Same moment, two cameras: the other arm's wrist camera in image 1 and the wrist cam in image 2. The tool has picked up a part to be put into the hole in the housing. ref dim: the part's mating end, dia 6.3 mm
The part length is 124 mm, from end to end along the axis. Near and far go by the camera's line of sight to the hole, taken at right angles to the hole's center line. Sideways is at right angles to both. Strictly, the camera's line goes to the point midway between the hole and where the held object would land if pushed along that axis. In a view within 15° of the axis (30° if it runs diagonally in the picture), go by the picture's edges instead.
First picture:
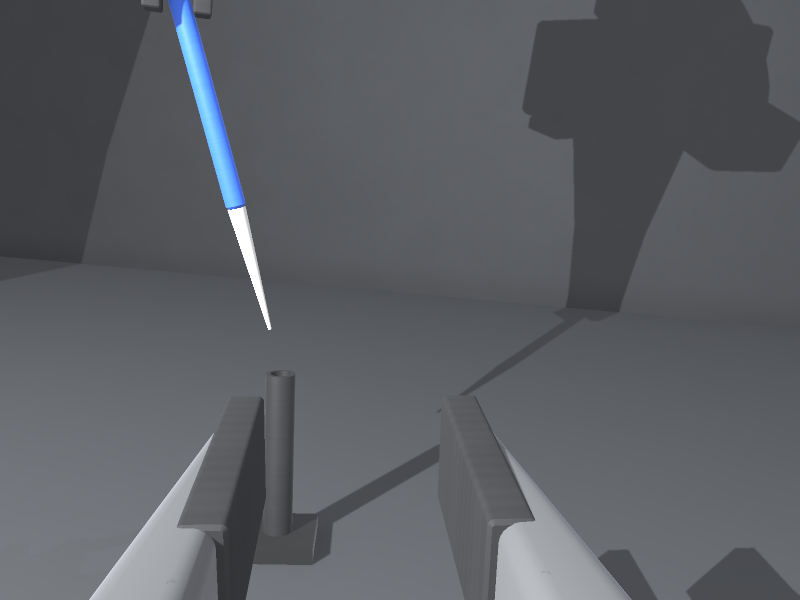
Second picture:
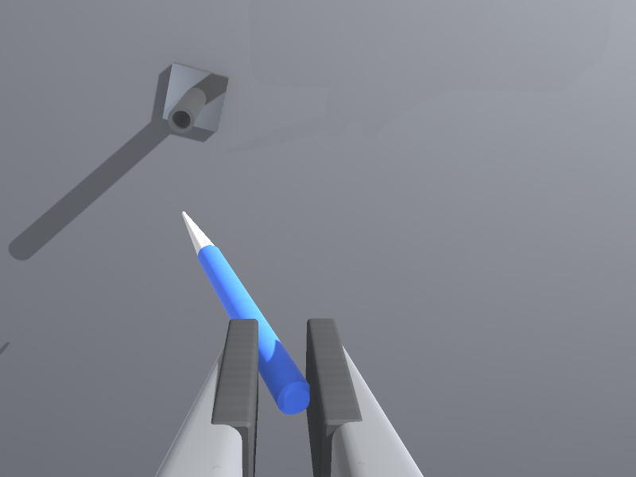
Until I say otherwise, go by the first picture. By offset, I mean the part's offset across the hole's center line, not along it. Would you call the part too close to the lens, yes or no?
No
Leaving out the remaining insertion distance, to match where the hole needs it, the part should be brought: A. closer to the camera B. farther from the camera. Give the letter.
A
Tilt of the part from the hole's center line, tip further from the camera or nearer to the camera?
further
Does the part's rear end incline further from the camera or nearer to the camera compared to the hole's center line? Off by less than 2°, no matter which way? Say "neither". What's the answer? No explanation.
nearer
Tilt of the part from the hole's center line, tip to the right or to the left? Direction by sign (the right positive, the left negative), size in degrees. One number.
15
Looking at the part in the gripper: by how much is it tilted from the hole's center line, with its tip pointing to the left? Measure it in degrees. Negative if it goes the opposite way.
-15
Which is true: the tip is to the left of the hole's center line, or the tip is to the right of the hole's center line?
left
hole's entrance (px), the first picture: (280, 373)
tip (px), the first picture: (269, 329)
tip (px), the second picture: (183, 213)
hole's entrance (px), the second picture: (181, 120)
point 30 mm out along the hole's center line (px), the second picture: (169, 137)
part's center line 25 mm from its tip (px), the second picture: (196, 234)
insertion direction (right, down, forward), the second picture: [-0.10, -0.37, 0.92]
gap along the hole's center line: 8 mm
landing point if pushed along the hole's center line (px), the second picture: (185, 206)
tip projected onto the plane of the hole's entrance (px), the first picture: (269, 350)
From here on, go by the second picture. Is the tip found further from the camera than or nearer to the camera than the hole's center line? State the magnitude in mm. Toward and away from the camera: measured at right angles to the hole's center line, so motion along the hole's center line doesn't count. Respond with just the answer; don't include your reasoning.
30 mm further
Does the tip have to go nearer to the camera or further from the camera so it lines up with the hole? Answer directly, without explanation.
nearer
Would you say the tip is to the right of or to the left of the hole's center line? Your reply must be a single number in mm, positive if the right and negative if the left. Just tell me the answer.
14
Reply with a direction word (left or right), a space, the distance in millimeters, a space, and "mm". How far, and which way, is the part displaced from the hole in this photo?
right 14 mm
